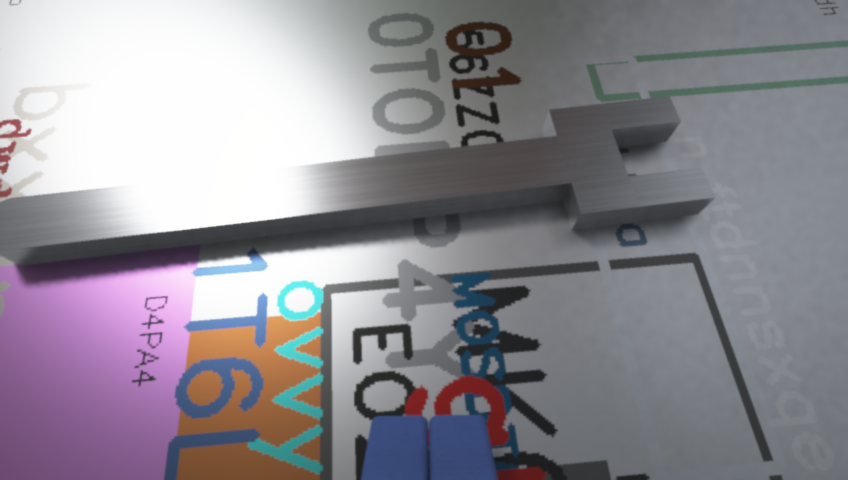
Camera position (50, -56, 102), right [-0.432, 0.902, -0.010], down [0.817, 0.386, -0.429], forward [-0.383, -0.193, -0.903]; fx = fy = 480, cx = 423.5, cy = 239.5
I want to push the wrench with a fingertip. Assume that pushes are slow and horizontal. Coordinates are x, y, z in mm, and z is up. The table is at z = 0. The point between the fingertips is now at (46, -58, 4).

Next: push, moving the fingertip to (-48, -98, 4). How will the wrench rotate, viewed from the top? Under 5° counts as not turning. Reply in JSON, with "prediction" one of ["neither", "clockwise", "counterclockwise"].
{"prediction": "counterclockwise"}

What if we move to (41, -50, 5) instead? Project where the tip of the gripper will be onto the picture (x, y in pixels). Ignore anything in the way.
(477, 437)
